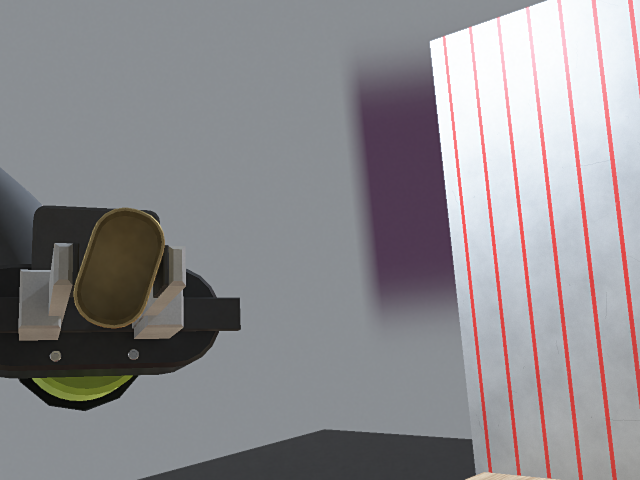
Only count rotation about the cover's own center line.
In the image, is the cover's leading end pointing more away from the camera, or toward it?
Toward
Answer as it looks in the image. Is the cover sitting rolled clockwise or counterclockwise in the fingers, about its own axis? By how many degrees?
Clockwise, 16.4 degrees
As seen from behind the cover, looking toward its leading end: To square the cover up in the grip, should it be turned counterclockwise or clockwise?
Clockwise
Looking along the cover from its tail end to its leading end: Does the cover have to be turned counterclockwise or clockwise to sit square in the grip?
Clockwise
